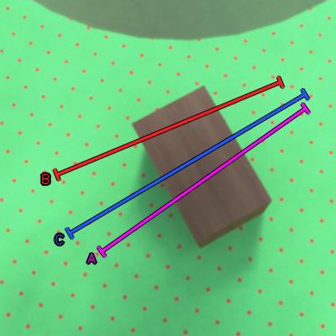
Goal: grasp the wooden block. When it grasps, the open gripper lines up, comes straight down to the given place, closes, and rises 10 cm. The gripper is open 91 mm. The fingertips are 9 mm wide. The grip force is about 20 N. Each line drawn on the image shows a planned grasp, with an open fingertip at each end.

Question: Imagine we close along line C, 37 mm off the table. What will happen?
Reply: The fingers miss it, and close on air.
